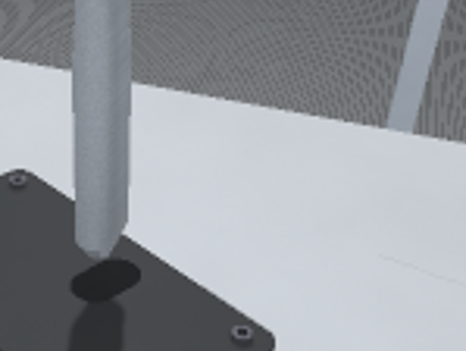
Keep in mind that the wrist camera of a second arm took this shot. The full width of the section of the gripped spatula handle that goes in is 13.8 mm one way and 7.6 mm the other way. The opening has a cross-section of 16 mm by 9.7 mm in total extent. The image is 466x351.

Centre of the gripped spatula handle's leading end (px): (102, 245)
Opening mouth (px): (106, 279)
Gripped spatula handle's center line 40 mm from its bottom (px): (102, 57)
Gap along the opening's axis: 9.4 mm
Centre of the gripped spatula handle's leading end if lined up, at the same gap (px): (108, 241)
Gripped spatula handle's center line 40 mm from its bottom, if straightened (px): (114, 53)
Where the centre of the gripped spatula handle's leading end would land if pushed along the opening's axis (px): (99, 283)
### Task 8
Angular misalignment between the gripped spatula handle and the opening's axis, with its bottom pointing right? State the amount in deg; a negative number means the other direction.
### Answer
+3
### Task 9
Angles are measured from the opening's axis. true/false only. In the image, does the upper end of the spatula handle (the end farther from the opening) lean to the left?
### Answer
true
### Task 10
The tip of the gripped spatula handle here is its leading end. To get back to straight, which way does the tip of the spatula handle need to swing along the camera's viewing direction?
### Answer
Toward the camera
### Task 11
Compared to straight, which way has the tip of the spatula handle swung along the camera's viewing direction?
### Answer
Away from the camera
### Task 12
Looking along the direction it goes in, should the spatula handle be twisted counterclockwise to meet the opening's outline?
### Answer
No.
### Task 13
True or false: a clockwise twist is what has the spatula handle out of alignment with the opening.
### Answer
False
